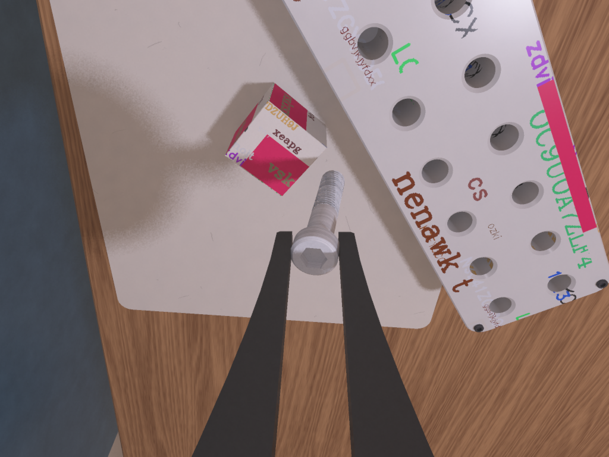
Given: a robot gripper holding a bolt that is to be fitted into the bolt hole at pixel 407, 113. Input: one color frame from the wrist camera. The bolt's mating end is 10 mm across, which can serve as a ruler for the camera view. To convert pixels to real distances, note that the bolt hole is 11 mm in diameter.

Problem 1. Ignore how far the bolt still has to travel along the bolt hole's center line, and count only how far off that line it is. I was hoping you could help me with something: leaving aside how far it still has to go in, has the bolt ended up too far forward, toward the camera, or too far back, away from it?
back
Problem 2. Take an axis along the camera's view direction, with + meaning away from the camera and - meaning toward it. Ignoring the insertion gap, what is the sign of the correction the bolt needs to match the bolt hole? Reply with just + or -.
-
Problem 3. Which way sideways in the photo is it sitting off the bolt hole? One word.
left
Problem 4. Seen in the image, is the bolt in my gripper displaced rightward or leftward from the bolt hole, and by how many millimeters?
Leftward, 34.3 mm
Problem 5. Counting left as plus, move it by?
-34.3 mm
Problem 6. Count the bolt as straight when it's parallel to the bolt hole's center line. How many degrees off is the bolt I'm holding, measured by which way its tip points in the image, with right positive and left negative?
8°
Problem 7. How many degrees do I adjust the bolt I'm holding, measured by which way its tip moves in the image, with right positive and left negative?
-8°
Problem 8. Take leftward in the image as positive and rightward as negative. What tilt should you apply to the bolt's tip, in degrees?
8°
